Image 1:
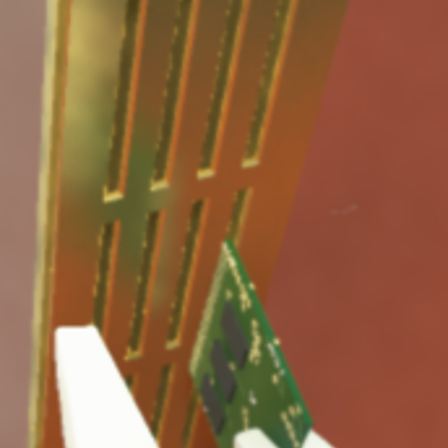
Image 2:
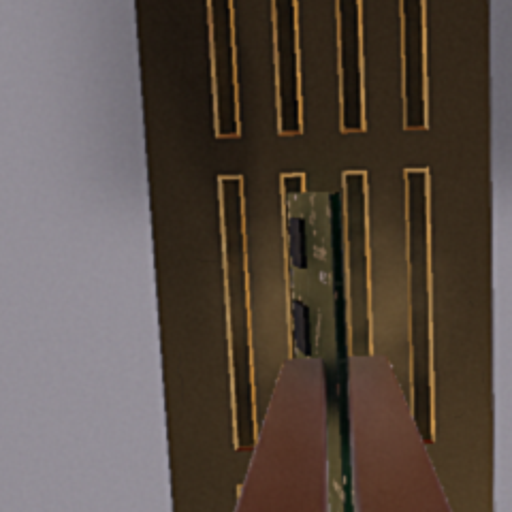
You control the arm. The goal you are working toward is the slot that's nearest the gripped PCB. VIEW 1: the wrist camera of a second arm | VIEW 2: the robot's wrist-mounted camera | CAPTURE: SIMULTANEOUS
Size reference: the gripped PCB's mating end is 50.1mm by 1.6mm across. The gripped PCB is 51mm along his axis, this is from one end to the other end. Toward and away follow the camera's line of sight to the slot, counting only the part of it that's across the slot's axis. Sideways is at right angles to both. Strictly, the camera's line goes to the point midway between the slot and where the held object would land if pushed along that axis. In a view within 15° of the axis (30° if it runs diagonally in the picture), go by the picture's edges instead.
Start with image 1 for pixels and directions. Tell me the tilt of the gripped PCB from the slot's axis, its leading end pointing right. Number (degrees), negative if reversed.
9

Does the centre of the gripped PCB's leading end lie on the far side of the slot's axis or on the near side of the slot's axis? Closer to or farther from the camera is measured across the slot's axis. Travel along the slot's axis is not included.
near side

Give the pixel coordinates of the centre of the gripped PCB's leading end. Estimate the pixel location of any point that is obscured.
(208, 307)

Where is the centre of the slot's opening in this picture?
(186, 278)

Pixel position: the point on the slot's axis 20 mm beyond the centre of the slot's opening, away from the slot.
(223, 335)

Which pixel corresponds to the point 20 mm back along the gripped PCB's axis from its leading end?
(235, 373)

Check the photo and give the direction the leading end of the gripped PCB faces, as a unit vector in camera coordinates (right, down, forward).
[-0.21, -0.78, 0.59]

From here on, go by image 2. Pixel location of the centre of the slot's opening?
(299, 314)

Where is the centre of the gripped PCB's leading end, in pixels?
(298, 332)

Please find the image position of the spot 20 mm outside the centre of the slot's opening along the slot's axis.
(296, 334)

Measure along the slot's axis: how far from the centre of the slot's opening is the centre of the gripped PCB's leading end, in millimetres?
12 mm

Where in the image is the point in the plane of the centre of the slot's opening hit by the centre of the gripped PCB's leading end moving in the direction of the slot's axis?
(299, 321)

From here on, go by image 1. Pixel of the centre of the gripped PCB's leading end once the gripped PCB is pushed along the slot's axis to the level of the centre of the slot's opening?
(186, 275)
